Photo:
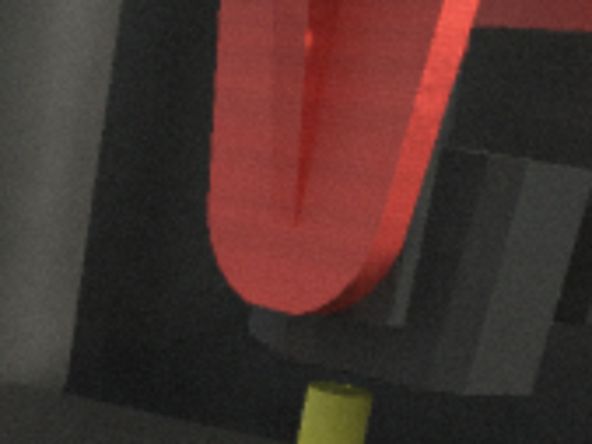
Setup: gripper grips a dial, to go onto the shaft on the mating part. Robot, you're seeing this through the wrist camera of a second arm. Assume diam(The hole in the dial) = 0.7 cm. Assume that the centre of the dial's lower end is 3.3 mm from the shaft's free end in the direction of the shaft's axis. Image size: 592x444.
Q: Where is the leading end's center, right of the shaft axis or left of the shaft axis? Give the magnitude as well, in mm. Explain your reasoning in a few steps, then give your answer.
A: Leading end at [385, 361], shaft at [340, 389]
Gap along the axis ≈ 3.3 mm
Pushed straight on, it lands at [379, 391]
Its miss has a component of 38.2 px right
Scale that way ≈ 9.68 px/mm
Offset = 38.2 / 9.68 = 3.9 mm
Answer: 3.9 mm right
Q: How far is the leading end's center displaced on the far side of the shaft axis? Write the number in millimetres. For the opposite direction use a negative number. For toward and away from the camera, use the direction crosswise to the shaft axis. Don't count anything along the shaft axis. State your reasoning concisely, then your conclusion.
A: Leading end at [385, 361], shaft at [340, 389]
Gap along the axis ≈ 3.3 mm
Pushed straight on, it lands at [379, 391]
Its miss has a component of 5.2 px away from the camera
Scale that way ≈ 1.68 px/mm
Offset = 5.2 / 1.68 = 3.1 mm
Answer: 3.1
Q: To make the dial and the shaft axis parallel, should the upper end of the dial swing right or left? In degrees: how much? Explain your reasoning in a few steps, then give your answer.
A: Leading end at [385, 361]
20 mm back along its center line: [434, 173]
If it were straight, that would be at [424, 172]
The difference has a component of 10.2 px right
At about 10.16 px/mm, that's 10.2 / 10.16 = 1.0 mm
Its upper end leans asin(1.0 / 20) = 3° that way, so its leading end points left
Answer: 3° left
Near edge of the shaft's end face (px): [339, 395]
